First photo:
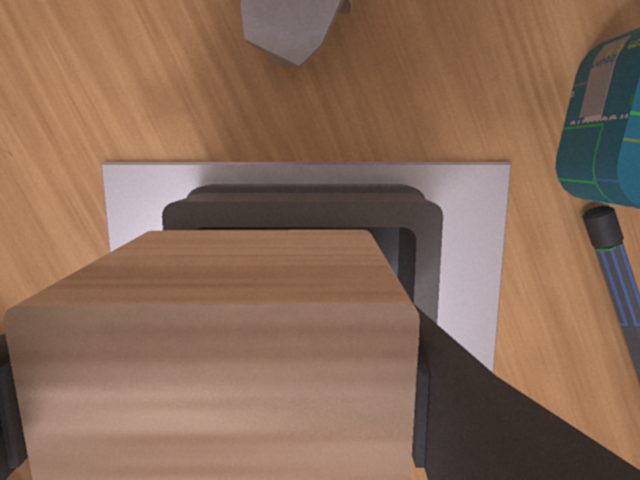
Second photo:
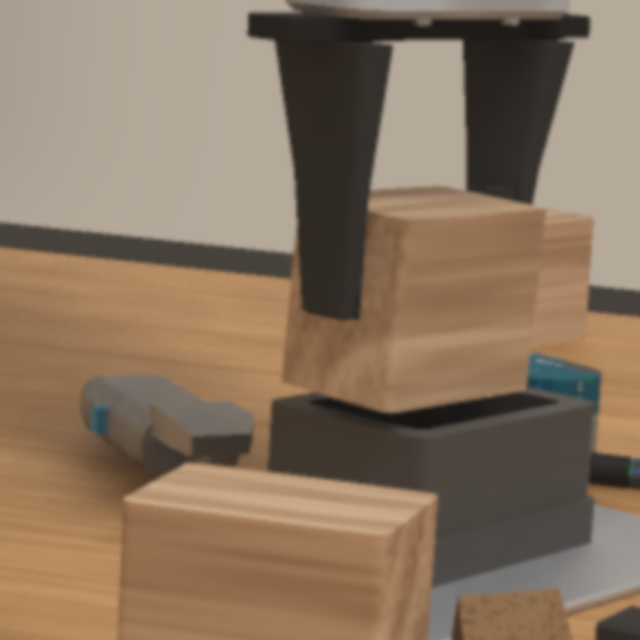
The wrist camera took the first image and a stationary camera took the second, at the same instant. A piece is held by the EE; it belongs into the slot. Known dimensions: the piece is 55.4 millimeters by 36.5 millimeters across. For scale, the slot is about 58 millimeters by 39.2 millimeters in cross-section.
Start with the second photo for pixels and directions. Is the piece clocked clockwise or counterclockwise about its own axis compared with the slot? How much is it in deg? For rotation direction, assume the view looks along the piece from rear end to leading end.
0°
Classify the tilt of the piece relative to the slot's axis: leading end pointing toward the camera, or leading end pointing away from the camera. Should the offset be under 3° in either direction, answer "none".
none
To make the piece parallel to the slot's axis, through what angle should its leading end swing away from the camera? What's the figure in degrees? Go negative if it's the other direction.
-1
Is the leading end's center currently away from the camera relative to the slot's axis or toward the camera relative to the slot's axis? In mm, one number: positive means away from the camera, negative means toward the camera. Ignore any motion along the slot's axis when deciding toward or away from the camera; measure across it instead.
-7.2
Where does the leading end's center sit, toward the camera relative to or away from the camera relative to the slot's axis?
Toward
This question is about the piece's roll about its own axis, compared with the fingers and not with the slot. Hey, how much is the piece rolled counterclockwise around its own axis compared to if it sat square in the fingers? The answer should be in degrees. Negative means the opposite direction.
0
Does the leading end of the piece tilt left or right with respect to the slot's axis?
Left
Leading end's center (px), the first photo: [259, 302]
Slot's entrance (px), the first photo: [303, 300]
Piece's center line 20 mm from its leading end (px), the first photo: [247, 338]
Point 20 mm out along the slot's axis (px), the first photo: [299, 331]
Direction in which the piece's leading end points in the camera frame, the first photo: [-0.01, -0.23, 0.97]
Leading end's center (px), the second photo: [405, 385]
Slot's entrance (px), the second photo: [435, 401]
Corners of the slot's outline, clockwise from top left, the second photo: [301, 402], [448, 375], [565, 401], [421, 431]
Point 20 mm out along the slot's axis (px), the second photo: [441, 324]
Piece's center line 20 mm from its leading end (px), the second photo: [413, 307]
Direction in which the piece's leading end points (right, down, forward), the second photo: [-0.11, 0.98, 0.14]
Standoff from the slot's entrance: 5.3 mm
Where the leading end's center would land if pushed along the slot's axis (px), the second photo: [404, 405]
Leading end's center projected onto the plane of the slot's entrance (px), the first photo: [262, 295]
